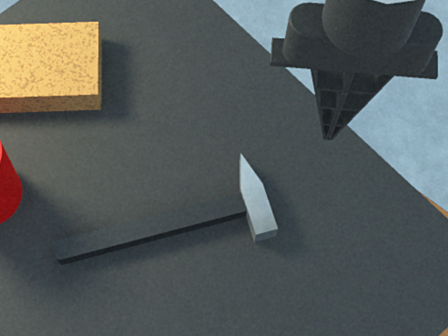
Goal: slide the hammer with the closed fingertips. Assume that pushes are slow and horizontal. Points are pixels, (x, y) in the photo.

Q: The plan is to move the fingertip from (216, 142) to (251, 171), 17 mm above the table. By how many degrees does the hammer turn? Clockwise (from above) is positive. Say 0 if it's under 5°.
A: 17

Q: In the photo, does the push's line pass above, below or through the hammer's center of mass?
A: Above it

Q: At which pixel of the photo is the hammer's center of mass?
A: (242, 206)

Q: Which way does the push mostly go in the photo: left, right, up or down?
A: right
